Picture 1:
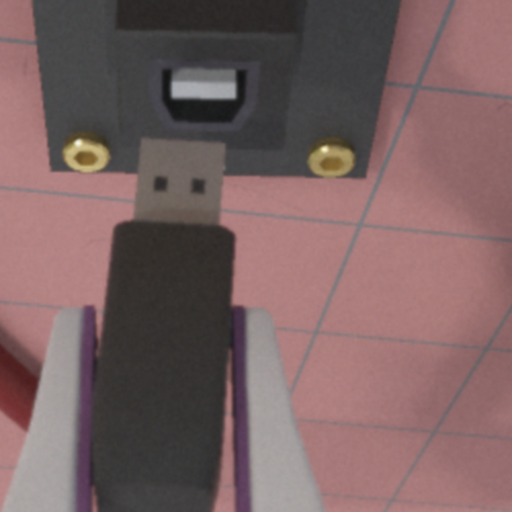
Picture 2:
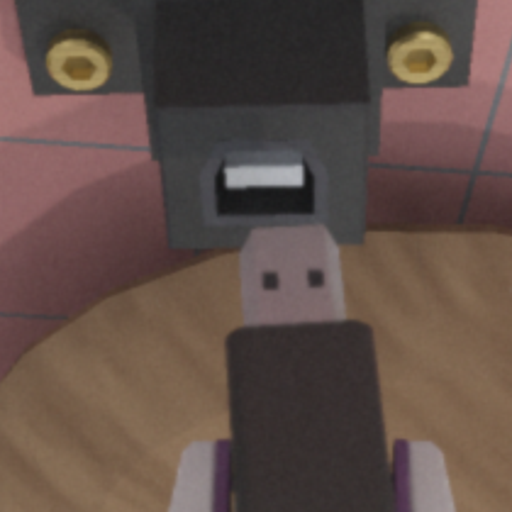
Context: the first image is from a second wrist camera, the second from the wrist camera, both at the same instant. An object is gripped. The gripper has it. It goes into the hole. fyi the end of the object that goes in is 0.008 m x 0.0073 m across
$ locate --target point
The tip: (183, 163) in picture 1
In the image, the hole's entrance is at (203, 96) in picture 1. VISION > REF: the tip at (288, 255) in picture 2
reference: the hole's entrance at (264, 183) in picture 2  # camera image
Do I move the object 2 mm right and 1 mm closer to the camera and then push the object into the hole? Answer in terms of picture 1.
Not yet. Swing the object's tail end 3° right, pivoting on its tip. Then make that move, and slide it straight in.
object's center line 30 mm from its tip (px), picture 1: (159, 431)
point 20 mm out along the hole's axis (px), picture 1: (200, 256)
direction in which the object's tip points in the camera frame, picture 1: [0.07, -0.86, 0.51]
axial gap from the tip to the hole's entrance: 8 mm
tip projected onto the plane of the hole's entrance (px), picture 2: (286, 178)
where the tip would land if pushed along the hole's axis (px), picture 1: (184, 99)
